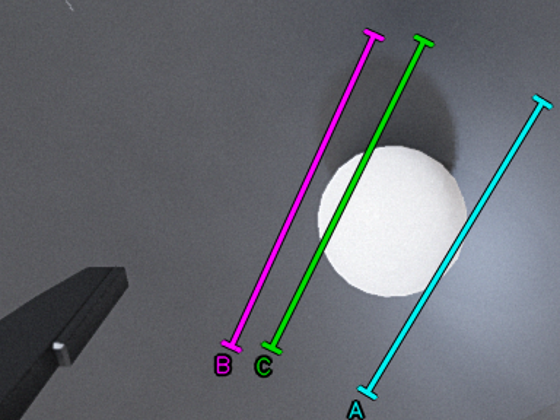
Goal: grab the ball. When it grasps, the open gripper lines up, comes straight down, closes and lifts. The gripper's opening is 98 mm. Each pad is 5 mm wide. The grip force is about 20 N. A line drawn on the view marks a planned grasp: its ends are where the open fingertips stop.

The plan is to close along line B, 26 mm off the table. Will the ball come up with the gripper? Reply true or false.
false
